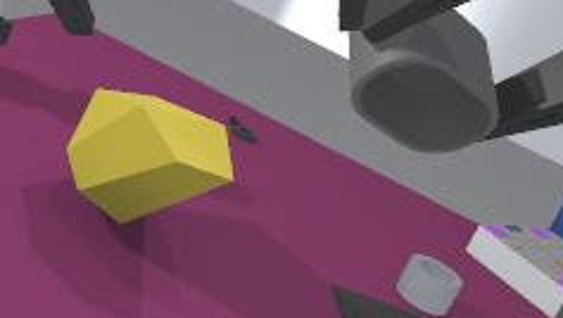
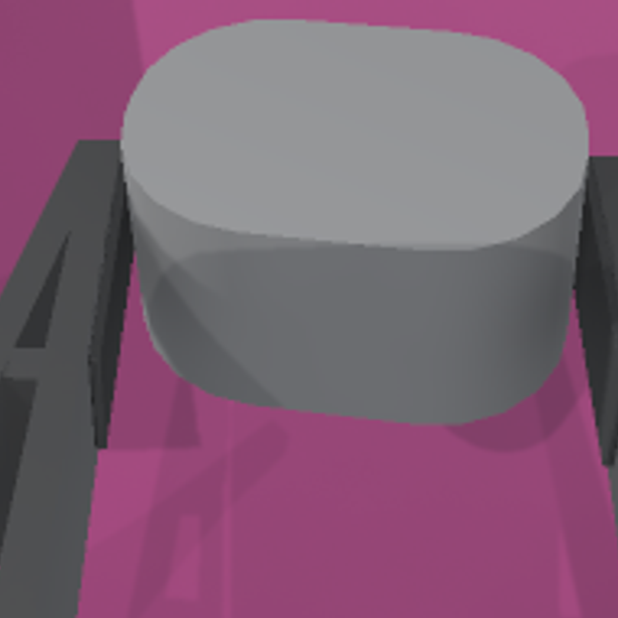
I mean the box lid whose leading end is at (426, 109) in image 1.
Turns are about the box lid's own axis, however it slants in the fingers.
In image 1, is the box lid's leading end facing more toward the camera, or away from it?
Toward
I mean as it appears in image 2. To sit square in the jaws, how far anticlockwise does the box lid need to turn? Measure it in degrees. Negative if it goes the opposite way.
8
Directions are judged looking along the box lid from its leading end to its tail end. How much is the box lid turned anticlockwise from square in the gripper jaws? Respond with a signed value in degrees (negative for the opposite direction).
8
